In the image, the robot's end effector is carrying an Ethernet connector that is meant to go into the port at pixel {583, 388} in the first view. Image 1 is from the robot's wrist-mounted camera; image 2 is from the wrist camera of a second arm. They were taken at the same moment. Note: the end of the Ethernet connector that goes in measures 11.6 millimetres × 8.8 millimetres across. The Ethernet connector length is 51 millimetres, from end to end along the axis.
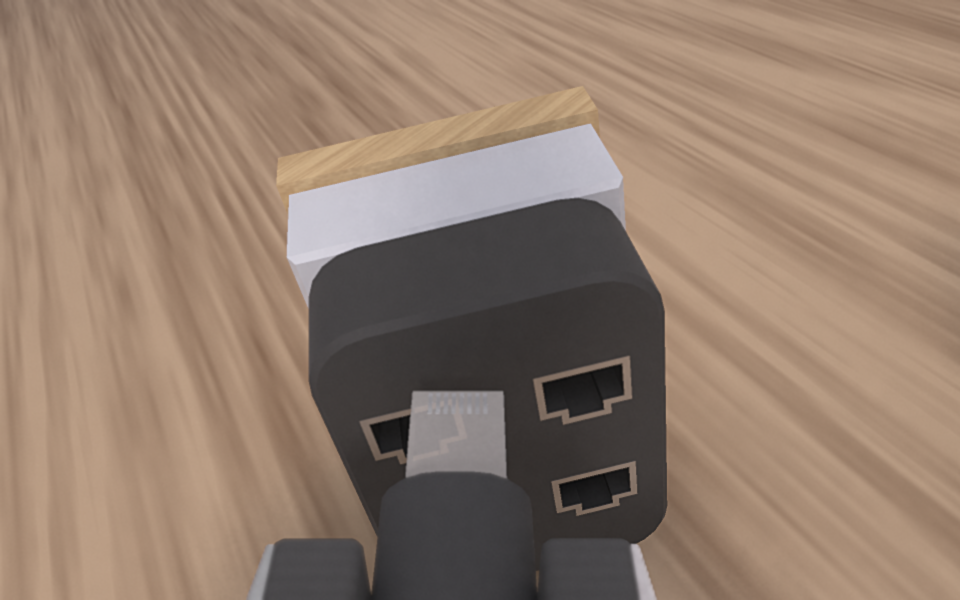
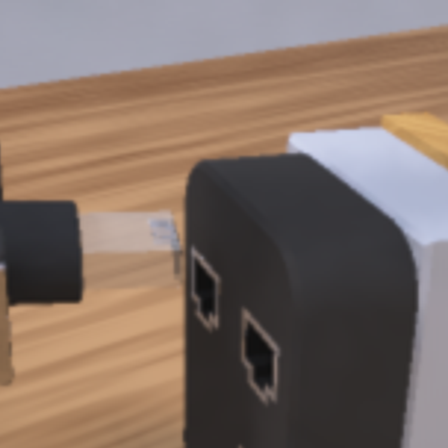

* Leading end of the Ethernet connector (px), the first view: [458, 407]
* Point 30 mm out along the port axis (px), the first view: [652, 570]
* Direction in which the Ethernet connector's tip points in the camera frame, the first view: [0.00, -0.65, 0.76]
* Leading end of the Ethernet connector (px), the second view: [176, 248]
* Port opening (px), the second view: [259, 354]
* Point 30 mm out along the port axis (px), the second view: [61, 383]
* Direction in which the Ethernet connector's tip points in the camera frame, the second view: [0.97, -0.06, 0.25]
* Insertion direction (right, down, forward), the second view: [0.92, -0.15, 0.38]
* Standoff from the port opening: 7 mm
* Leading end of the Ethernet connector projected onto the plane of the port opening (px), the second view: [220, 243]
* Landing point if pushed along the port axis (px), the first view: [450, 368]
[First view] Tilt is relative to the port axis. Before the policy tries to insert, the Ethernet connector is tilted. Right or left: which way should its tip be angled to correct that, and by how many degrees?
Left, 9 degrees
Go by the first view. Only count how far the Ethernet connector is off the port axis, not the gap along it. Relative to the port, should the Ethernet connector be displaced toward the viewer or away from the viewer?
Away from the viewer
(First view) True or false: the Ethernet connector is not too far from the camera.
True
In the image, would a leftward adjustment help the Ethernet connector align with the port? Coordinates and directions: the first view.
No
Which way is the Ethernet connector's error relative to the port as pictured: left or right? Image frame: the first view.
Left
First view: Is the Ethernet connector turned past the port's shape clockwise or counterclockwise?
clockwise
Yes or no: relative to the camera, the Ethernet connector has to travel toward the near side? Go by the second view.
Yes
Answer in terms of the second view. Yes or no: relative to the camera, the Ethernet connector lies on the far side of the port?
Yes
